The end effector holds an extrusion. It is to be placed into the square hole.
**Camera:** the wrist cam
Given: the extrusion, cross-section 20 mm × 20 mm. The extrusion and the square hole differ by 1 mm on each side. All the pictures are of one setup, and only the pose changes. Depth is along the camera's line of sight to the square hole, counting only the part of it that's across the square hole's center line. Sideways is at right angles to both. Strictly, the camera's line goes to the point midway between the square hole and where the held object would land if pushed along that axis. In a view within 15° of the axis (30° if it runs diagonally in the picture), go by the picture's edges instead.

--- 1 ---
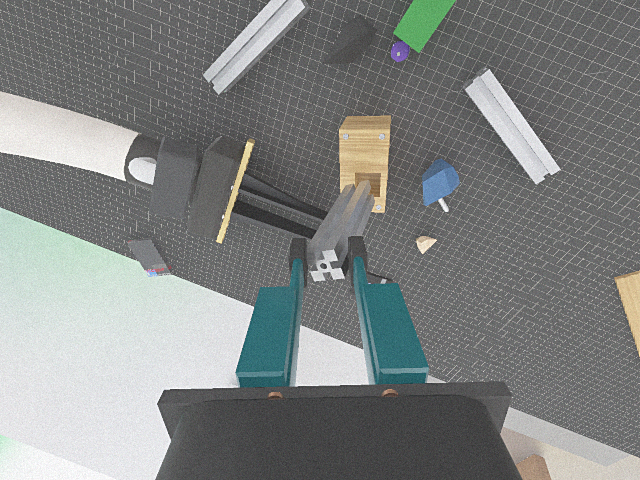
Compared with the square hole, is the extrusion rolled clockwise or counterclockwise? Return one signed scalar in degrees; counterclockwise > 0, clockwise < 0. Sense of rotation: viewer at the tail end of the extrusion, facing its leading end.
18

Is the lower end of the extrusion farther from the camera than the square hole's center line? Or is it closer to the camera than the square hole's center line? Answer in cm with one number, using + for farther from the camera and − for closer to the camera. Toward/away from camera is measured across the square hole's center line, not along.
0.24

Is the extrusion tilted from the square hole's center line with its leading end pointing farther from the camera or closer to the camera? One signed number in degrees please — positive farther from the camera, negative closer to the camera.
-1

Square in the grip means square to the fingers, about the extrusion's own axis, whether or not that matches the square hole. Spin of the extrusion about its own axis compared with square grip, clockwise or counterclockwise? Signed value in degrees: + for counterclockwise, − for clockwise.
18

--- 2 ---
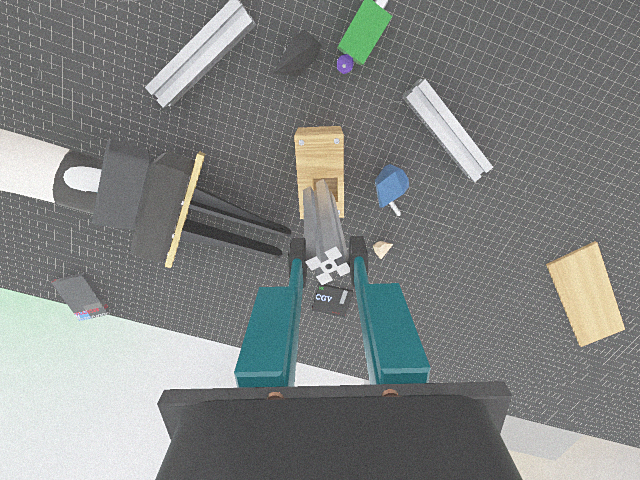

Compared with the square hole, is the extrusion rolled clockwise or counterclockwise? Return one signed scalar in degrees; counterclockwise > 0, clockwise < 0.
27

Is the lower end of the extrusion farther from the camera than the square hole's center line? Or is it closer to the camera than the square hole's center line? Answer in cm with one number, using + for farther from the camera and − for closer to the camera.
-0.01

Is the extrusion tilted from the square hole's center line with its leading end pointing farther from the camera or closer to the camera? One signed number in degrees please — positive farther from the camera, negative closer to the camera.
-5

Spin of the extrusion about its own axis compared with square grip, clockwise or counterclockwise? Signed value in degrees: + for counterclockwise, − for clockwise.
27

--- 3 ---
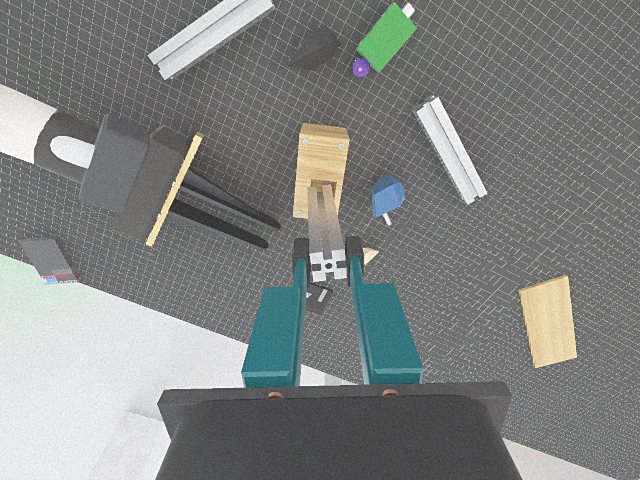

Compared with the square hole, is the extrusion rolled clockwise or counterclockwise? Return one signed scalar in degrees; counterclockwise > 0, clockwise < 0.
13

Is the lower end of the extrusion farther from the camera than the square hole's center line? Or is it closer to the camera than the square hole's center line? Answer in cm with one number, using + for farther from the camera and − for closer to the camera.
0.17

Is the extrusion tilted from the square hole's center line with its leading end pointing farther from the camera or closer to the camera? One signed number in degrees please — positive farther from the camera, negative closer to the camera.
0

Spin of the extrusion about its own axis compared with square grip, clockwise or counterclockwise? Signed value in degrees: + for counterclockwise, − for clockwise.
4

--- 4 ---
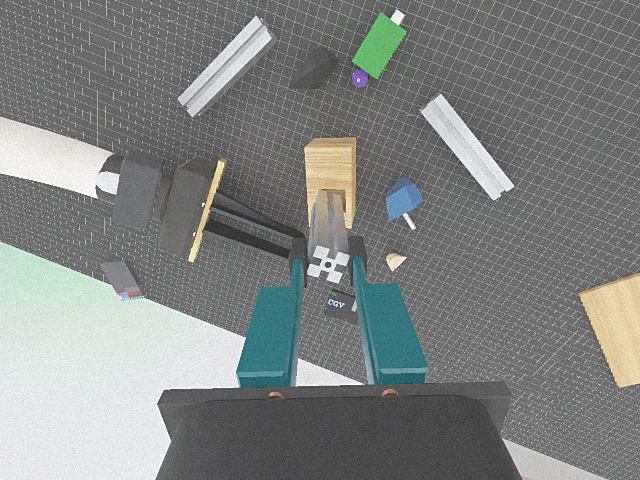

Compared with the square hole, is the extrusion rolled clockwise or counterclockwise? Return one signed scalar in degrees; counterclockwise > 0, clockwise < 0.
-21

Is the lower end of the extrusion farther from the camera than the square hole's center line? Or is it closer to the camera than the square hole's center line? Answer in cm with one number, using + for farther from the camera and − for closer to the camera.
-0.07

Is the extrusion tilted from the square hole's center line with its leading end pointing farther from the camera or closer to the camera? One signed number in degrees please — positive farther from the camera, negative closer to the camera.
4

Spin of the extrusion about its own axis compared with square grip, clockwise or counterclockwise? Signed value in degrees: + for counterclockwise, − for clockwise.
-21

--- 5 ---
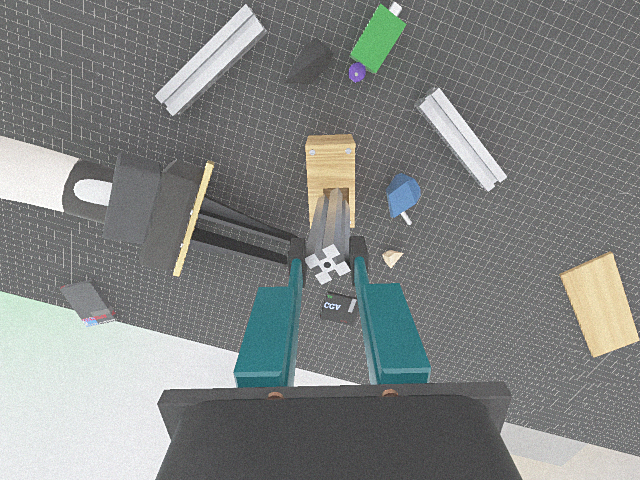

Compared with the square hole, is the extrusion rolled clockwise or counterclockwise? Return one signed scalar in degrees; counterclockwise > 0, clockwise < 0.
29

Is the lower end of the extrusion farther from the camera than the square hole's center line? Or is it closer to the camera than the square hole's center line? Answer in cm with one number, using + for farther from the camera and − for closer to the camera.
0.11

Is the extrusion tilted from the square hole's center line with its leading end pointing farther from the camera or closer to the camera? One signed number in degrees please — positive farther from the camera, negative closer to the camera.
0

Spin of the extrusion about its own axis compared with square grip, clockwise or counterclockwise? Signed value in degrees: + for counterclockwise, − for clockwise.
29
